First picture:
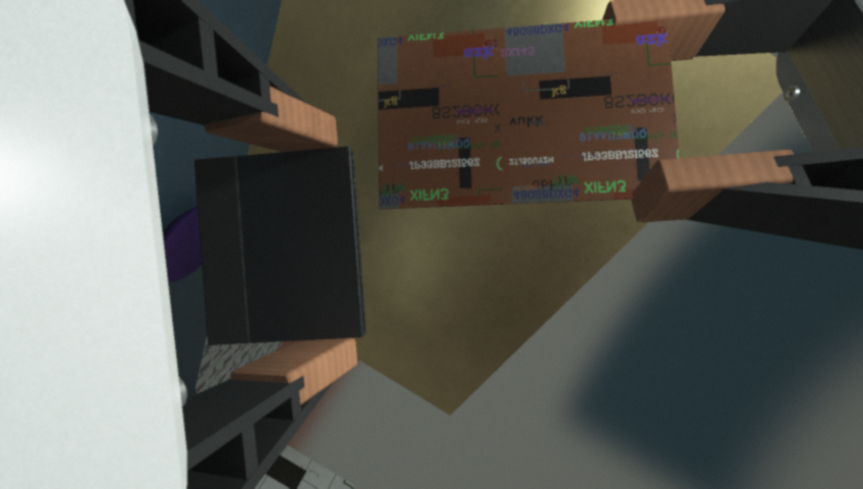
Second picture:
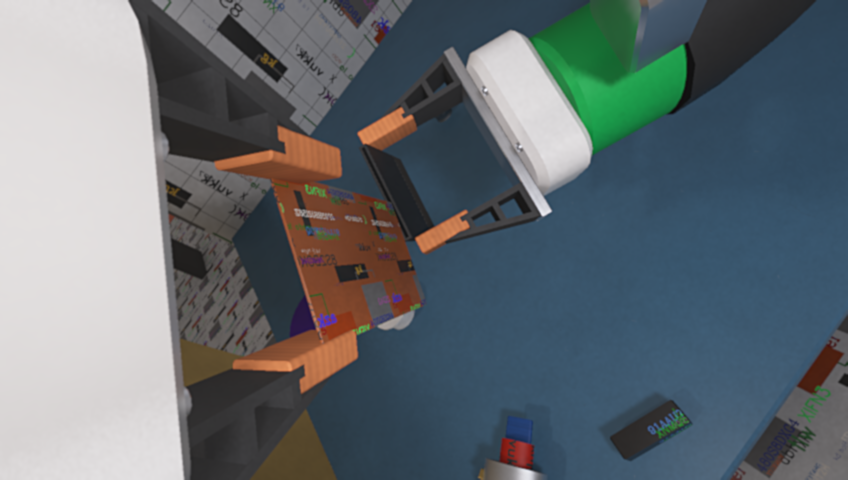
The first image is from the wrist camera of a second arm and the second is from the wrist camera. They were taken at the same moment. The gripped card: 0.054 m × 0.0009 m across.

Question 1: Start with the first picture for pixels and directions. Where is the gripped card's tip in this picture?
x=378, y=122

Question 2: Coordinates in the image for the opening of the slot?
x=358, y=242

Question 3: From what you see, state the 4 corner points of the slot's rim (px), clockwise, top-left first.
x=351, y=153, x=353, y=155, x=365, y=328, x=363, y=329

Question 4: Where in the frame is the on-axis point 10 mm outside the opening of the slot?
x=390, y=239

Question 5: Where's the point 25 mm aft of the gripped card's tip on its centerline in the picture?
x=460, y=117

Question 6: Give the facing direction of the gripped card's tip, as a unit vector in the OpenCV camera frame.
[-1.00, 0.03, 0.09]

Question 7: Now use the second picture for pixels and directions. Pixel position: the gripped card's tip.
x=408, y=252

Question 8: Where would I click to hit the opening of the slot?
x=384, y=191

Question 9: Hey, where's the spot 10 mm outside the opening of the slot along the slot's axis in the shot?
x=376, y=189

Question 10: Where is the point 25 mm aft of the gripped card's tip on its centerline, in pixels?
x=386, y=253

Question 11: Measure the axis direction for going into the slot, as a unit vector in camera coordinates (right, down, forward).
[0.33, -0.03, 0.94]

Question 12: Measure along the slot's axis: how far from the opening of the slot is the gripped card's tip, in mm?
8.7 mm

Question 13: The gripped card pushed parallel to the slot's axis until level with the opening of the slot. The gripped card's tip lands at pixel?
x=414, y=251

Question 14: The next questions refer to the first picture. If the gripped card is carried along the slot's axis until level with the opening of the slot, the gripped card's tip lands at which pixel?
x=350, y=124

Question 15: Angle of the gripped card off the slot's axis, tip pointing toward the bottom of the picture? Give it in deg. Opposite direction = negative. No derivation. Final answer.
-2

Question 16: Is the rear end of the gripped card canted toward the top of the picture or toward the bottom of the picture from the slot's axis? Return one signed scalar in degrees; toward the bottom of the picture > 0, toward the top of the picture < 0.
2

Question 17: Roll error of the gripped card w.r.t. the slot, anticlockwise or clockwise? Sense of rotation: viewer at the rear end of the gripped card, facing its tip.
Clockwise

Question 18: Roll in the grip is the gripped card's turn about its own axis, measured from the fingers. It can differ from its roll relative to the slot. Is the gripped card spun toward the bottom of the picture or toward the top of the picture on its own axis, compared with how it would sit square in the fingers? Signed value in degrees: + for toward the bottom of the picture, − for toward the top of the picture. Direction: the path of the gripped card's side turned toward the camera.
16

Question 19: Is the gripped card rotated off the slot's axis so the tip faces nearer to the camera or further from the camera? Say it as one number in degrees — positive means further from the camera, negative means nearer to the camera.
1

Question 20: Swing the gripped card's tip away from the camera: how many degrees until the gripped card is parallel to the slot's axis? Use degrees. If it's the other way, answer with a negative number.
-1

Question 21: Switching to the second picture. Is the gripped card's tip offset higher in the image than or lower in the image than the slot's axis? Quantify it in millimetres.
30.6 mm lower

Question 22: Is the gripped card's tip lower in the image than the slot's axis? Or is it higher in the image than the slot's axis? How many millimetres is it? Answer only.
30.6 mm lower
